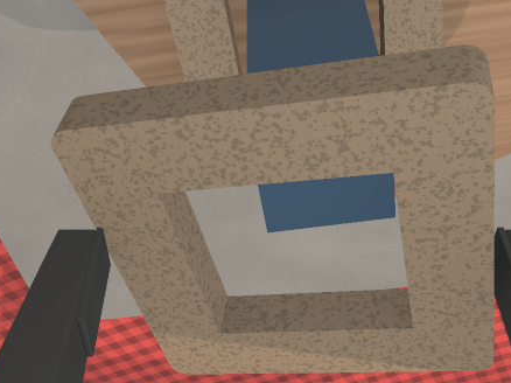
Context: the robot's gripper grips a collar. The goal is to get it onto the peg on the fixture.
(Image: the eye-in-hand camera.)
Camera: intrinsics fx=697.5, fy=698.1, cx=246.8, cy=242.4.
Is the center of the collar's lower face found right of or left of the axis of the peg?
left
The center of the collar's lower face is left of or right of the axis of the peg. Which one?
left
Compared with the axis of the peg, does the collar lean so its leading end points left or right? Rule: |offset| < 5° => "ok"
right
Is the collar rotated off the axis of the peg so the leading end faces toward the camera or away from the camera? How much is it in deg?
0°
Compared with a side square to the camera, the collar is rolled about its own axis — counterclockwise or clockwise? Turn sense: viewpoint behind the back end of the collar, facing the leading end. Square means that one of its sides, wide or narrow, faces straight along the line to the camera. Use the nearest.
counterclockwise
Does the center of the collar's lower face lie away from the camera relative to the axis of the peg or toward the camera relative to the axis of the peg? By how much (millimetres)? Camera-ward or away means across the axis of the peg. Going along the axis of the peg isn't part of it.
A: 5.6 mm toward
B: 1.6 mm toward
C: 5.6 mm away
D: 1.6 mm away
C
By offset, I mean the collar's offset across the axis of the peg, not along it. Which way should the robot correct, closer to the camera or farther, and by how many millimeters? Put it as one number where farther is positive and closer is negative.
-5.6 mm
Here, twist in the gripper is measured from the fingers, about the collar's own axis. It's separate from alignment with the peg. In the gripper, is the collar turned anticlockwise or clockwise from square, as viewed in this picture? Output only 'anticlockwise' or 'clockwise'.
anticlockwise
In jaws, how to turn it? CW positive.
+14°
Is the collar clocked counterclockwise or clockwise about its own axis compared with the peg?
counterclockwise
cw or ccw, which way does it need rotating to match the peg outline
cw
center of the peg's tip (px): [325, 176]
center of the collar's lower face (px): [298, 226]
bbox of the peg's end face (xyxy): [246, 109, 395, 232]
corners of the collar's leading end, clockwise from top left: [64, 97], [488, 40], [489, 330], [184, 338]
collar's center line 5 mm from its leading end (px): [295, 247]
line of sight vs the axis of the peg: 40°
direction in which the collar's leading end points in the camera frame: [0.15, -0.72, 0.68]
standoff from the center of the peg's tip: 5.3 mm
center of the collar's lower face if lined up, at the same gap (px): [327, 197]
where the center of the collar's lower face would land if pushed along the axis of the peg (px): [297, 204]
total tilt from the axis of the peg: 9°
